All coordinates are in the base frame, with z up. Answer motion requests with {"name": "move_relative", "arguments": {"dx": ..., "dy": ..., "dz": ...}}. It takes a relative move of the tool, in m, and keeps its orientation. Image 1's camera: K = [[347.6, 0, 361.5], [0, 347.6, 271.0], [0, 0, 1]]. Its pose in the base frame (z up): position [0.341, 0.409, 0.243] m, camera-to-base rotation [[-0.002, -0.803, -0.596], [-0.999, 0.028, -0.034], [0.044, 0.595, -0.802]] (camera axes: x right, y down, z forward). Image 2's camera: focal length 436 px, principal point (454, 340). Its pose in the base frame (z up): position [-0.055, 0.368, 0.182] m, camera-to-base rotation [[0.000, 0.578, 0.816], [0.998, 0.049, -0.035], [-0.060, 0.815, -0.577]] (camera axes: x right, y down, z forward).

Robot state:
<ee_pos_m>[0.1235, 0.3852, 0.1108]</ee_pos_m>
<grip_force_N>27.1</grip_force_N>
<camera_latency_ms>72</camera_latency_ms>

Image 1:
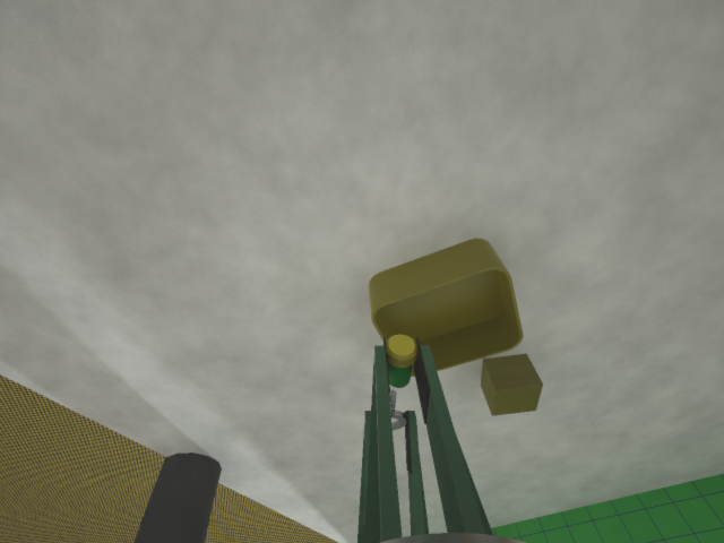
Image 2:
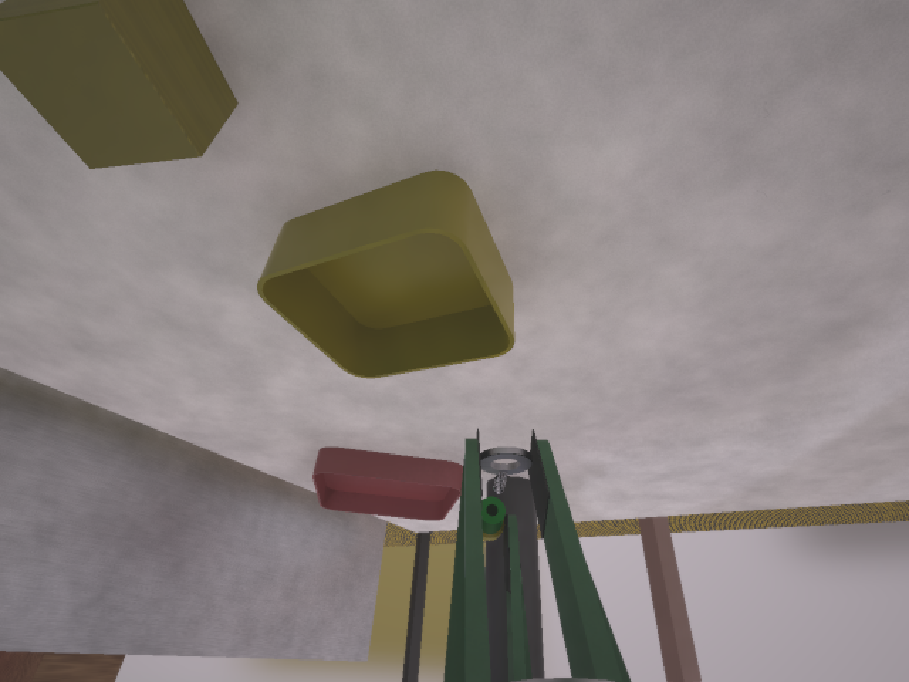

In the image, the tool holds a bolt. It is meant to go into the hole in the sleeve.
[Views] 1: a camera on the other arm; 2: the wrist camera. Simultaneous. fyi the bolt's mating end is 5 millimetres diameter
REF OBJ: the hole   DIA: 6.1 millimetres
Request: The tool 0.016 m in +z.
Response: {"name": "move_relative", "arguments": {"dx": 0.0000, "dy": 0.0000, "dz": 0.0160}}
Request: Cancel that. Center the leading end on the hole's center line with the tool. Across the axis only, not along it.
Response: {"name": "move_relative", "arguments": {"dx": -0.0002, "dy": -0.0015, "dz": 0.0032}}
